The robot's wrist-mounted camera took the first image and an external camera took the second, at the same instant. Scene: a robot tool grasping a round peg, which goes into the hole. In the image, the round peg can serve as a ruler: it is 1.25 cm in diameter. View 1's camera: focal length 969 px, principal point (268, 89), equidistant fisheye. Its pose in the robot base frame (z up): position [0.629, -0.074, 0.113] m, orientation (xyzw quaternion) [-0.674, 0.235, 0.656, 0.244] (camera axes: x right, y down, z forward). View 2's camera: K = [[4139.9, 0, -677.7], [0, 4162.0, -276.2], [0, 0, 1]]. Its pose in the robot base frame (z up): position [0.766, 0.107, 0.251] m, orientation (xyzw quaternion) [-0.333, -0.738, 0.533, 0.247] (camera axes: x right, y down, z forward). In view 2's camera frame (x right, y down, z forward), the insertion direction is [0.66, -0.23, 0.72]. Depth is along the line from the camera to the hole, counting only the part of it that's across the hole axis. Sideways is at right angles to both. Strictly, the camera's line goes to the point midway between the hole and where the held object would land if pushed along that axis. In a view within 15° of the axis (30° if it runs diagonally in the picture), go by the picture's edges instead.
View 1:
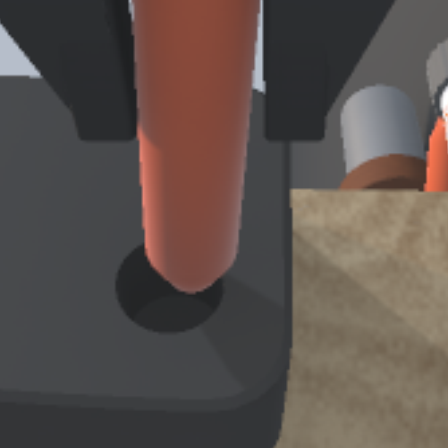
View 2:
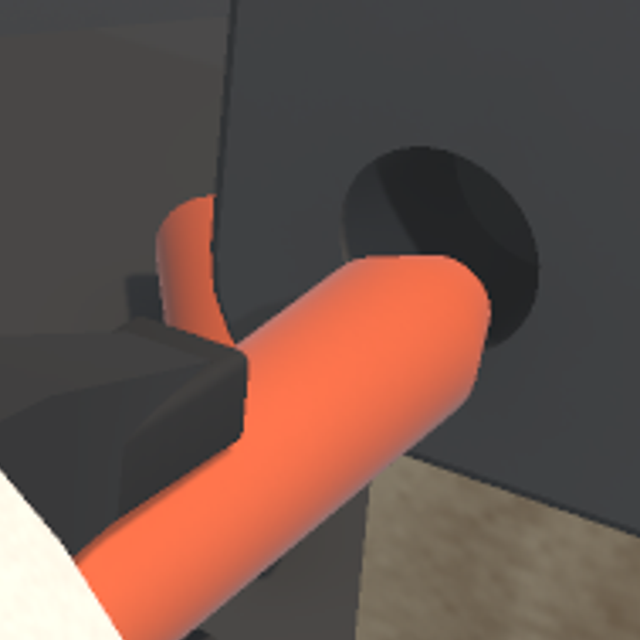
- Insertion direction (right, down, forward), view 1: [-0.03, 0.64, 0.77]
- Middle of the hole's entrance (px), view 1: (169, 283)

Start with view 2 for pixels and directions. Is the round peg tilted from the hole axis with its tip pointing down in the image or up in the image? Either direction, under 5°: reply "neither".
neither

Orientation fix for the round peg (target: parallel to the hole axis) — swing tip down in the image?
Yes
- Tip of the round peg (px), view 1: (191, 270)

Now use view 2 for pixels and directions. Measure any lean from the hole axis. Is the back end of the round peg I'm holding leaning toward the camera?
No.

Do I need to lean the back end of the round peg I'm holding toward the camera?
Yes.

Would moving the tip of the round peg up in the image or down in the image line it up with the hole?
Up

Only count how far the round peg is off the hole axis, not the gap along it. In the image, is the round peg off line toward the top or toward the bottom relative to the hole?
Toward the bottom
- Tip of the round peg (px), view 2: (444, 301)
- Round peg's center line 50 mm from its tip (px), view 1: (195, 25)
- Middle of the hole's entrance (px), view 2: (437, 250)
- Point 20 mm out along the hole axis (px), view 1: (160, 207)
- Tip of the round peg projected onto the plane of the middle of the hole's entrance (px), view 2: (453, 295)
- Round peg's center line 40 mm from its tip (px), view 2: (157, 528)
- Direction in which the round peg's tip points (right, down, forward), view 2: [0.66, -0.27, 0.70]
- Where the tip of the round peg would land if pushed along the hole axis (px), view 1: (191, 275)

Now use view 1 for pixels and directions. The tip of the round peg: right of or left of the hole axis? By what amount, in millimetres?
Right, 3 mm
